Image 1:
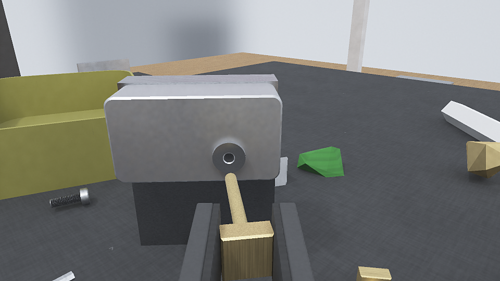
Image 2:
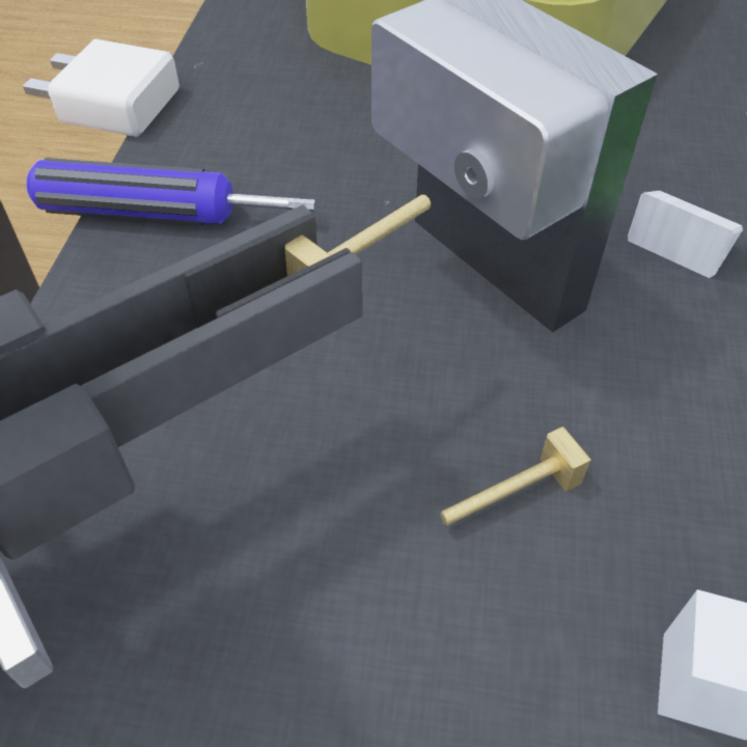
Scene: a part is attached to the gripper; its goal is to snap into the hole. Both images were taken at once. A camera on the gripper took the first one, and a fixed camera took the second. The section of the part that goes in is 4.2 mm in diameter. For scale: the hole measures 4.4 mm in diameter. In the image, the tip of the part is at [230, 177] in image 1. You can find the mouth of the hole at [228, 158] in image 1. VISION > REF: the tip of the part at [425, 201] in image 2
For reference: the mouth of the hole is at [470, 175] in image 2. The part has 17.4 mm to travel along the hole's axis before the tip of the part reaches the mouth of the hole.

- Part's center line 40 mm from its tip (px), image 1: [245, 246]
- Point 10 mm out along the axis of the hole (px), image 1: [228, 168]
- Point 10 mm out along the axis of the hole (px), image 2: [444, 189]
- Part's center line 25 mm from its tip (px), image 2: [360, 242]
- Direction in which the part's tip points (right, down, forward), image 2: [0.72, -0.53, 0.46]
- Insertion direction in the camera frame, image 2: [0.78, -0.48, 0.39]
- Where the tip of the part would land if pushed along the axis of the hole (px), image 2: [472, 177]
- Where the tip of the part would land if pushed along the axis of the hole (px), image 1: [230, 158]

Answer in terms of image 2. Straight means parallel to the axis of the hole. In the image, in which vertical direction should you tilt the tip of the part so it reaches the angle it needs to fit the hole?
Down

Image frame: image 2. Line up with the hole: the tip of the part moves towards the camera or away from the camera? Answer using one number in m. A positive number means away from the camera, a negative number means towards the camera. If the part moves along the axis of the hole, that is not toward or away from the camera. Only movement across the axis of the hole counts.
0.0005

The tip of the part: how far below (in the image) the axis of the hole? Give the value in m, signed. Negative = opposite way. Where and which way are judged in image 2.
0.0005

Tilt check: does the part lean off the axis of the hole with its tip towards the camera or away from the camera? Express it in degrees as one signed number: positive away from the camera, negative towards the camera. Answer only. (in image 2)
5

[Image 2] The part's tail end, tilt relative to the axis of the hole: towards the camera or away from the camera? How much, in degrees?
Towards, 5°
